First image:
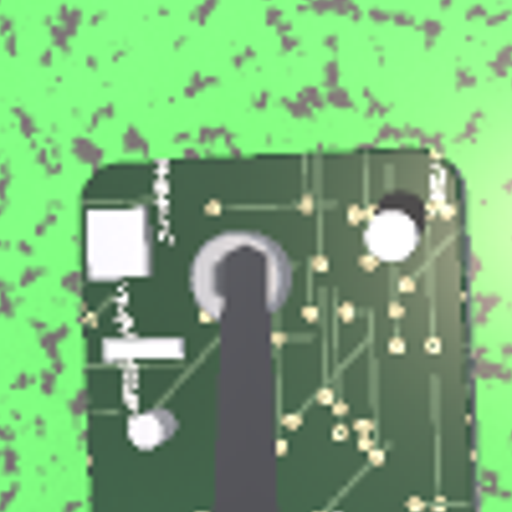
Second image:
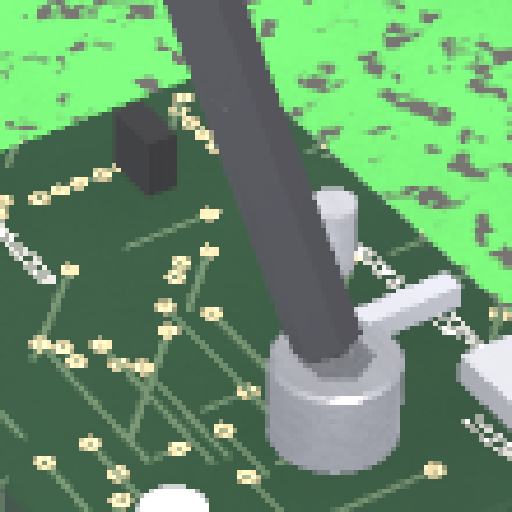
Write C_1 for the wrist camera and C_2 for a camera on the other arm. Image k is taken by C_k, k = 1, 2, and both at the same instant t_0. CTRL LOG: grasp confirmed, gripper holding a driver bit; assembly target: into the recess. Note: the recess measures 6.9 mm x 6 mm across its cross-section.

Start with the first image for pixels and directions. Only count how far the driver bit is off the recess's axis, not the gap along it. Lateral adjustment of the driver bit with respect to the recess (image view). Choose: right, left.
Left
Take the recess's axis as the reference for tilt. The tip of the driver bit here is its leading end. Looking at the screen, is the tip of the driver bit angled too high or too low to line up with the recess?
Too high
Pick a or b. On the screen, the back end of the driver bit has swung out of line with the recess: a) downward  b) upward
a
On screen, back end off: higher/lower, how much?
Lower, 19°
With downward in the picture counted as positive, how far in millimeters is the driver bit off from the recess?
-2 mm
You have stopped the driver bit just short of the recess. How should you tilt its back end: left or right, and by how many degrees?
Left, 11°
